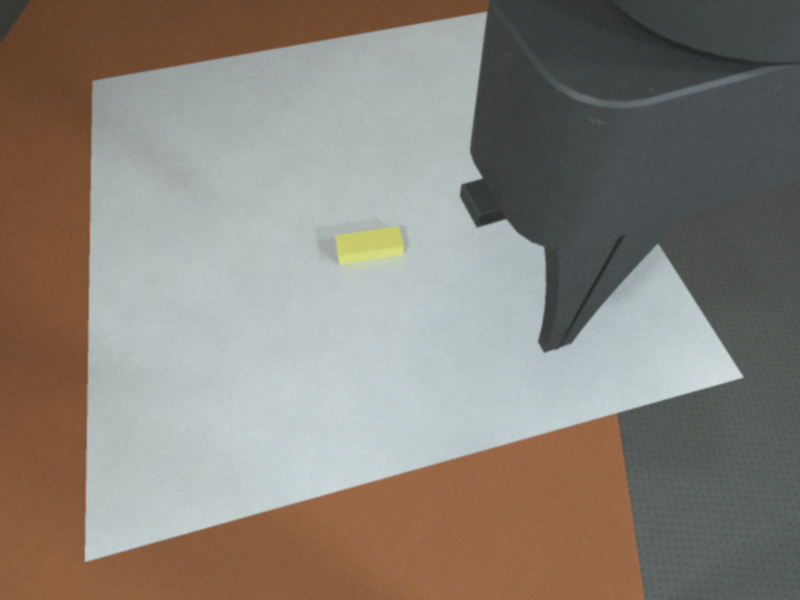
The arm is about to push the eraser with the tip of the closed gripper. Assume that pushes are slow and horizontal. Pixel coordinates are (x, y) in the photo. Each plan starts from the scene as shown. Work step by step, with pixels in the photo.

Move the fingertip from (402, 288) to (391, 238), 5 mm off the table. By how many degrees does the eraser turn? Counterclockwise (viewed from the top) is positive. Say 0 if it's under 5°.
Center of mass: (369, 245)
Looking along the push, its line passes 19 mm right of the center of mass.
Pushing on the right turns it counterclockwise.
Answer: 30

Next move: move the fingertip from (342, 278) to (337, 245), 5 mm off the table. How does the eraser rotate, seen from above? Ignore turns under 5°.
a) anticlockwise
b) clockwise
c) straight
Center of mass: (369, 245)
Looking along the push, its line passes 26 mm left of the center of mass.
Pushing on the left turns it clockwise.
Answer: b

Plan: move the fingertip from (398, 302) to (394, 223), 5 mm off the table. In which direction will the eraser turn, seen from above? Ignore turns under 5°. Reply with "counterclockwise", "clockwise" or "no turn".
Center of mass: (369, 245)
Looking along the push, its line passes 21 mm right of the center of mass.
Pushing on the right turns it counterclockwise.
Answer: counterclockwise

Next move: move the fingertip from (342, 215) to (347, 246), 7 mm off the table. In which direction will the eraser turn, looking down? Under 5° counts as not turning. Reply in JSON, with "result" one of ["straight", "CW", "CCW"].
Center of mass: (369, 245)
Looking along the push, its line passes 18 mm right of the center of mass.
Pushing on the right turns it counterclockwise.
Answer: {"result": "CCW"}

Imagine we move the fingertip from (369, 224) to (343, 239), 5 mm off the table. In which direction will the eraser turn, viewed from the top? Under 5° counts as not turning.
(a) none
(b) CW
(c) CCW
Center of mass: (369, 245)
Looking along the push, its line passes 18 mm right of the center of mass.
Pushing on the right turns it counterclockwise.
Answer: c
